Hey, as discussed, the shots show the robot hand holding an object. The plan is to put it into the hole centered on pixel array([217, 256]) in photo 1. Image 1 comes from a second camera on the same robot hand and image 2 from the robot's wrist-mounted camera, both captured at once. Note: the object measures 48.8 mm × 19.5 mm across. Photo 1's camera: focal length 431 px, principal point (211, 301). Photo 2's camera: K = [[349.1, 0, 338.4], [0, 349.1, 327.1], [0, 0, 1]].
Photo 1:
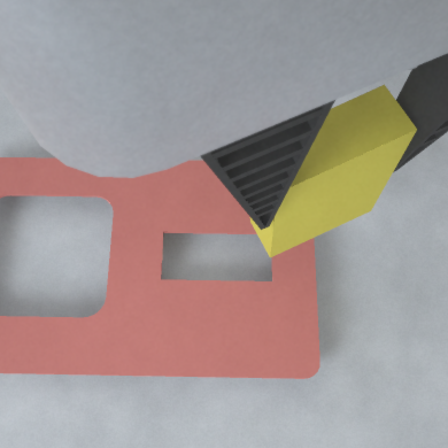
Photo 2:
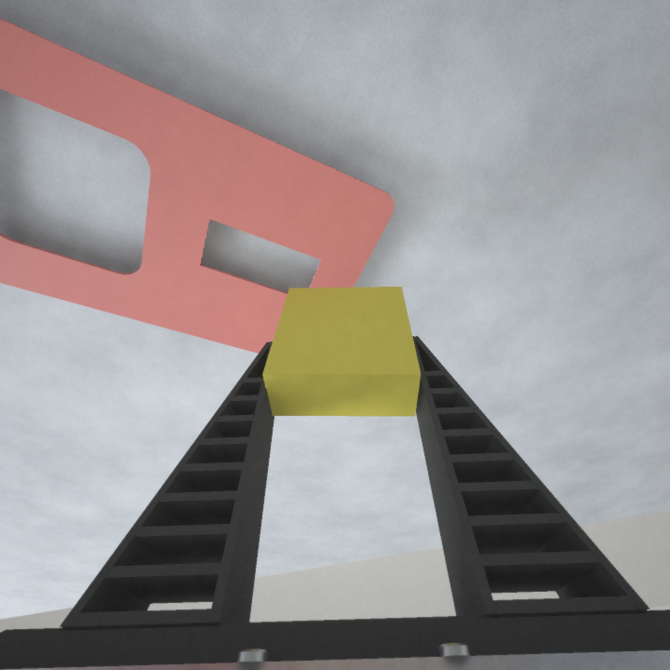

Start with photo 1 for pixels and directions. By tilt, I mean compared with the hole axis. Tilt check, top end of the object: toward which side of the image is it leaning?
Left

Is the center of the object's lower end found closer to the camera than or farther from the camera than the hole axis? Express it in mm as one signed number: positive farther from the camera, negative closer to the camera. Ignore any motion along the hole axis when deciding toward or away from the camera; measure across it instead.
19

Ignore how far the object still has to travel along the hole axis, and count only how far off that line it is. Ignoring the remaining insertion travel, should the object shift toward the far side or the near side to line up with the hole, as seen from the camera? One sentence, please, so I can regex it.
It should shift toward the near side.

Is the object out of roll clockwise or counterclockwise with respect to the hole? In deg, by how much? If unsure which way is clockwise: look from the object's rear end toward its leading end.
Counterclockwise, 26 deg
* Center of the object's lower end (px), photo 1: (310, 216)
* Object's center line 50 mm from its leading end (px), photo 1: (330, 145)
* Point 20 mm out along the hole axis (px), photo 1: (217, 240)
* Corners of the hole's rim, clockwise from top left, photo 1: (163, 231), (271, 233), (272, 281), (160, 279)
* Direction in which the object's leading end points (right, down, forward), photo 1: [0.09, 0.27, 0.96]
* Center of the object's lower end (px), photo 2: (345, 306)
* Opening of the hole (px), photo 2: (260, 262)
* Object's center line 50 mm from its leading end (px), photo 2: (342, 386)
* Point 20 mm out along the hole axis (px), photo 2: (254, 283)
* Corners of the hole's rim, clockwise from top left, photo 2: (209, 218), (321, 260), (304, 299), (199, 265)
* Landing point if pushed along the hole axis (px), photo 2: (342, 275)
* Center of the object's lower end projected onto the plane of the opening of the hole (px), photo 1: (297, 241)
